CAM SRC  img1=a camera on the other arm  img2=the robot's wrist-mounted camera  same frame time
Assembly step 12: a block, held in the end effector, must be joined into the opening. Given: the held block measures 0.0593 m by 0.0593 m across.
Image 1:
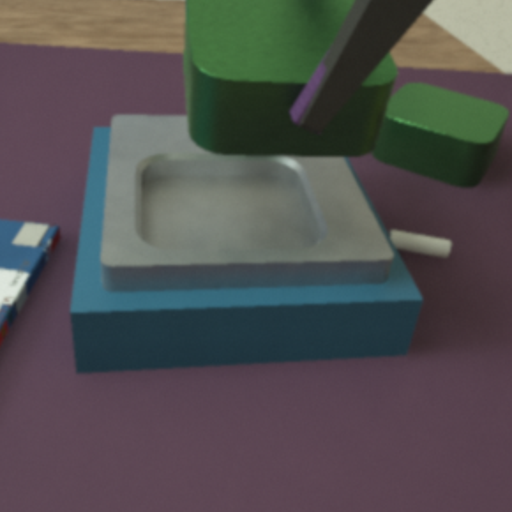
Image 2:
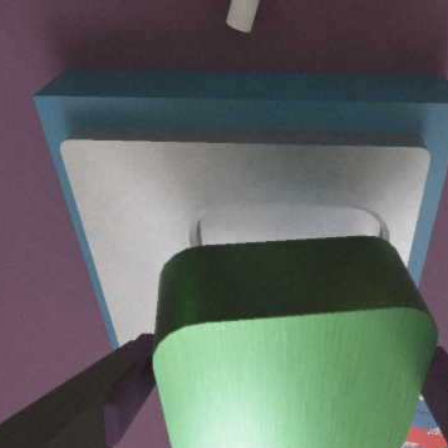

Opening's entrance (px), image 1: (227, 196)
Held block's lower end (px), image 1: (276, 100)
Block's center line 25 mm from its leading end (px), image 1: (287, 30)
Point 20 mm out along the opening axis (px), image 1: (231, 145)
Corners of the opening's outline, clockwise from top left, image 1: (141, 155), (294, 156), (328, 244), (141, 247)
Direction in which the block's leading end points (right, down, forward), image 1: [-0.13, 0.71, 0.69]
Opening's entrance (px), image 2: (287, 286)
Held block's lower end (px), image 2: (281, 331)
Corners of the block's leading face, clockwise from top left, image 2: (152, 247), (408, 232), (372, 391), (182, 409)
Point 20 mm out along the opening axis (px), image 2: (285, 326)
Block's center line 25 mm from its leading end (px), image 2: (295, 407)
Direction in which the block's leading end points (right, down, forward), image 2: [-0.12, -0.65, 0.75]
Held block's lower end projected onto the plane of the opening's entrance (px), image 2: (286, 252)
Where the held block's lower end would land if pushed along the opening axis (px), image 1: (266, 195)

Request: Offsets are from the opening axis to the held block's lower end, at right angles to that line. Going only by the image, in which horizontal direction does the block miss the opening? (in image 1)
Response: Rightward

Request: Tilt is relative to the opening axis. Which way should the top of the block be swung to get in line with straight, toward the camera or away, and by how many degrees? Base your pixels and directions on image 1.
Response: Away from the camera, 10°

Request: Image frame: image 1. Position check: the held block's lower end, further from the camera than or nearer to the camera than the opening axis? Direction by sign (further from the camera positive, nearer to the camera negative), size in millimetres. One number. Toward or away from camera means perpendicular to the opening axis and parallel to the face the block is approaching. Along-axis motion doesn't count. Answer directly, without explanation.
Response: +3.2

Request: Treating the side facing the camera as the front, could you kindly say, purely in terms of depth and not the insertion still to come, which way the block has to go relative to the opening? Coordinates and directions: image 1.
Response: Toward the front
